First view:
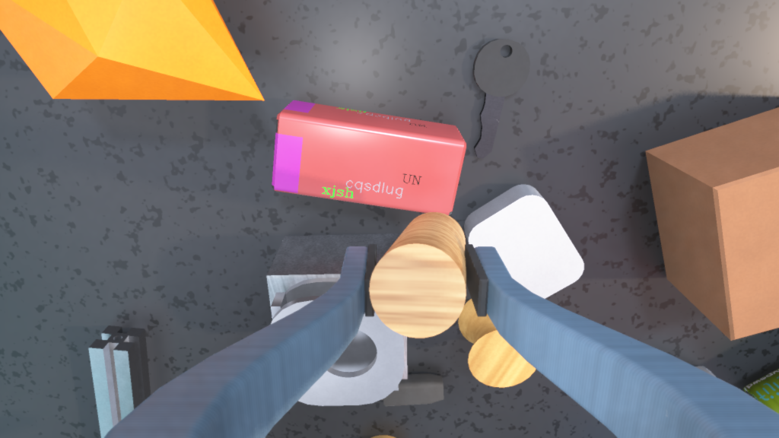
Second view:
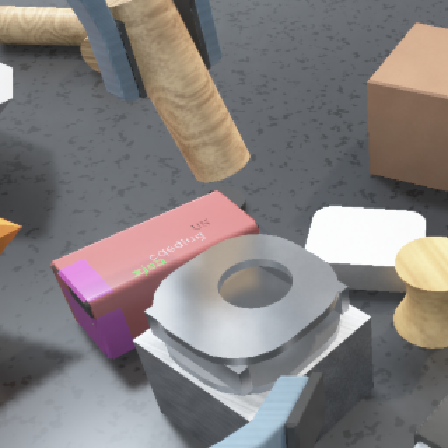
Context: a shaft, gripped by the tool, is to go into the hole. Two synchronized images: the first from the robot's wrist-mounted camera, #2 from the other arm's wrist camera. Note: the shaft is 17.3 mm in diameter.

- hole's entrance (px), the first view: (347,353)
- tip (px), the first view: (433,242)
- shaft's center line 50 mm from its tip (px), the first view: (417,290)
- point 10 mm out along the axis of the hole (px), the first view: (344,374)
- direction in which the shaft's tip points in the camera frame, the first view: [0.15, -0.12, 0.98]
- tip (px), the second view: (222,165)
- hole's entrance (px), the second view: (255,282)
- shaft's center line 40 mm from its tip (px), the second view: (152,34)
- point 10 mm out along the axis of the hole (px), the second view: (249,253)
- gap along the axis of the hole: 4.9 mm
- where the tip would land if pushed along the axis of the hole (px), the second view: (225,179)
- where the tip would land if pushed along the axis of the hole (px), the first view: (432,235)
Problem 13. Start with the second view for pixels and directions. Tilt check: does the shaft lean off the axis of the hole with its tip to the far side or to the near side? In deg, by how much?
near side, 7.7°
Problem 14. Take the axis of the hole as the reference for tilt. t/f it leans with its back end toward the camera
false
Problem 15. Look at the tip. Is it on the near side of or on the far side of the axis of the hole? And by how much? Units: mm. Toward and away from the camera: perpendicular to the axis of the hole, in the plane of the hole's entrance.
far side, 48.3 mm
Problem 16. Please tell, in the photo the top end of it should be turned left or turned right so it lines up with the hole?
right
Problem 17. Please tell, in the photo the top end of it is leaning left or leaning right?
left
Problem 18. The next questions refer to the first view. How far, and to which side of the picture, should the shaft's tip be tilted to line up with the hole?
8.5° to the left
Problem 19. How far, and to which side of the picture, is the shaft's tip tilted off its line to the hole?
8.5° to the right
